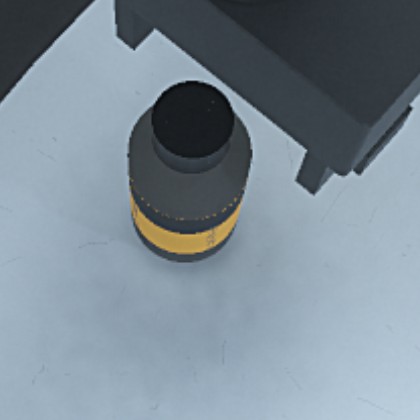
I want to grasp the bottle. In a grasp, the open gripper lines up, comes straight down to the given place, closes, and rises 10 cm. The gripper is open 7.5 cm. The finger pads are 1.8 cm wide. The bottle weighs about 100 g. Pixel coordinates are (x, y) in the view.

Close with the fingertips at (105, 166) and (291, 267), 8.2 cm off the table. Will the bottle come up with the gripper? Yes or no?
No
